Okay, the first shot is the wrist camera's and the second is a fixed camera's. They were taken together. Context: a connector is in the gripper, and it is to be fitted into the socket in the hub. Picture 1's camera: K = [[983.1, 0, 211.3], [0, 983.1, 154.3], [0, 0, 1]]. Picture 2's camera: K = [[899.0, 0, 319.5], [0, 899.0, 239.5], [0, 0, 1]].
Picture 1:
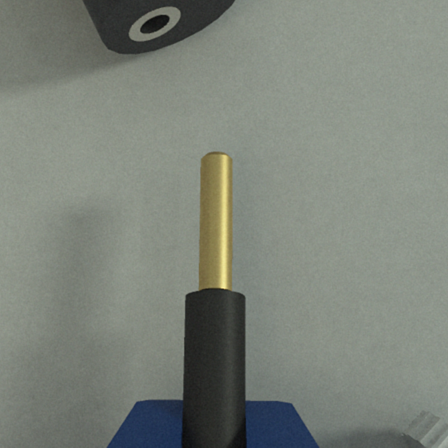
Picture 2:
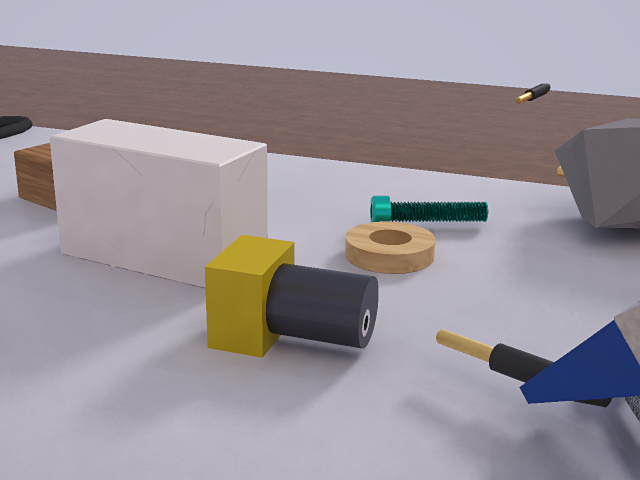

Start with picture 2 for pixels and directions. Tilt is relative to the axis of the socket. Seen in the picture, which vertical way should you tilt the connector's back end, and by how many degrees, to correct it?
Up, 9°
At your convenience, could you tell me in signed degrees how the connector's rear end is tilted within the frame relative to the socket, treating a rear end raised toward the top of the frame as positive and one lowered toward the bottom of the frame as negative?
-9°
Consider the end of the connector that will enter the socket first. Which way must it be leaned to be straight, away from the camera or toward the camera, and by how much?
Toward the camera, 24°
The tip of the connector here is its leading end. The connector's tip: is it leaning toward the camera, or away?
away
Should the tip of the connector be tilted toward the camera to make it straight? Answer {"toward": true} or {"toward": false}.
{"toward": true}
